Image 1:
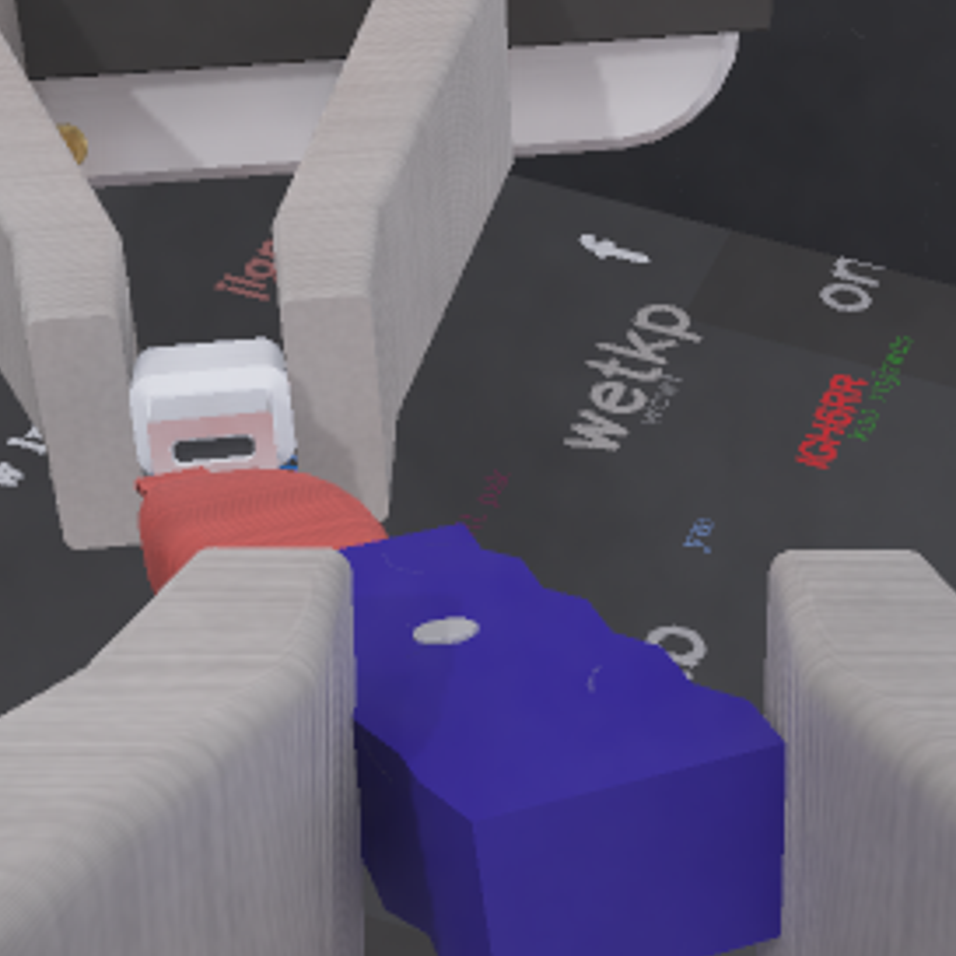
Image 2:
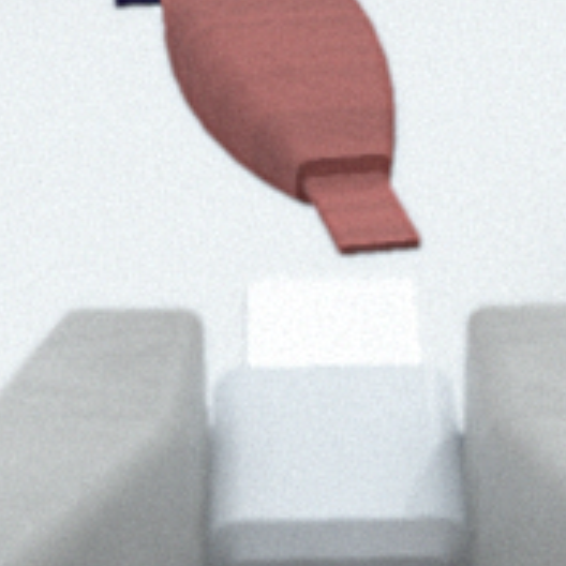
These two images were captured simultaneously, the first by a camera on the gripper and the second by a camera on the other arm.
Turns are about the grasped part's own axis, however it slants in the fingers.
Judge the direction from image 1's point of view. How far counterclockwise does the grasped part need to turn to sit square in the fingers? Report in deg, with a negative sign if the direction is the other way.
-7
